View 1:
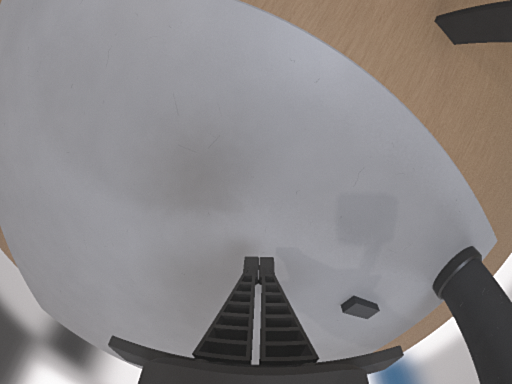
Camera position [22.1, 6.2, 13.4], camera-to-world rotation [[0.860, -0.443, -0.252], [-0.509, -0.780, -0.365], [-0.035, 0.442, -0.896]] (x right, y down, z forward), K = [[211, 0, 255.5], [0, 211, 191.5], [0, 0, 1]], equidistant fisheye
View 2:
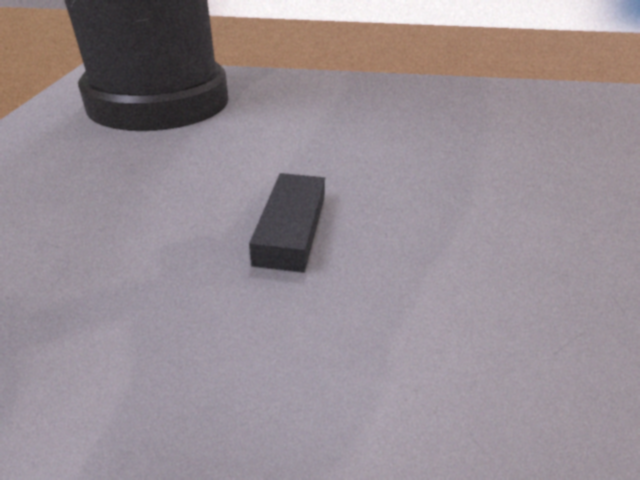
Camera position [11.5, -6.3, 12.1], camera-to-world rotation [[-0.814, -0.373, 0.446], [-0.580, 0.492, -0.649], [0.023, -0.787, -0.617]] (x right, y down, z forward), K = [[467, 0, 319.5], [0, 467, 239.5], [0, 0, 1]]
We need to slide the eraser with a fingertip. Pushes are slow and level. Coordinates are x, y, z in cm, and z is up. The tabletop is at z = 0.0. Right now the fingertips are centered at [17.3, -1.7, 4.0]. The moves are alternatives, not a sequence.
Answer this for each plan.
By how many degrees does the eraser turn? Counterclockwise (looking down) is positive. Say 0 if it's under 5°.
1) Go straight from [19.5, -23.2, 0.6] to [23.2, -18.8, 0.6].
56
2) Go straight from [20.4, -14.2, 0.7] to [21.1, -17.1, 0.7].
0
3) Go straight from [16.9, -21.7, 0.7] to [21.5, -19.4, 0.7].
25
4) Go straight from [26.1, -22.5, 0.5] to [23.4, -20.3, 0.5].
0
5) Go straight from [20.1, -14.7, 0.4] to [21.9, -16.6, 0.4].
-20
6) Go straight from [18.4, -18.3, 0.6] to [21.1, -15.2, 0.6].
-38
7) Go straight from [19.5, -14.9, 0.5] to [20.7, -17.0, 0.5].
0
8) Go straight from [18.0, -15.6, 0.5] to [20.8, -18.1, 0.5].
0
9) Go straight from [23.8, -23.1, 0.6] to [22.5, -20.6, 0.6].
0
